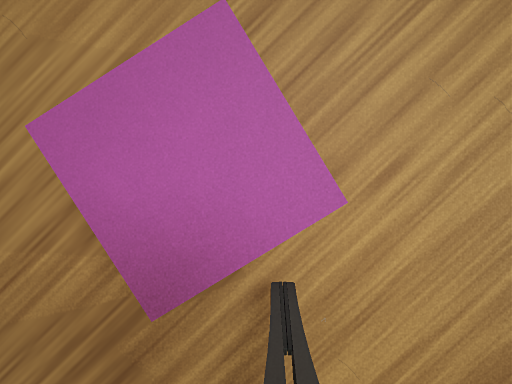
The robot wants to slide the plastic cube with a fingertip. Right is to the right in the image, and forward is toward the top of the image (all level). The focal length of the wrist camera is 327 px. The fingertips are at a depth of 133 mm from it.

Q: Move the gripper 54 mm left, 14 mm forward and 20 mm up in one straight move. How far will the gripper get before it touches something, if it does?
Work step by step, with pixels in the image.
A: Path of the gripper's tip: (282, 284) to (129, 264)
Height above the table: 15 mm to 35 mm
After 33 mm, a finger hits the plastic cube at (191, 273).
Answer: About 33 mm

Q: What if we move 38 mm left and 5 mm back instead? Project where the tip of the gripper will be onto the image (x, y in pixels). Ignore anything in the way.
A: (189, 295)
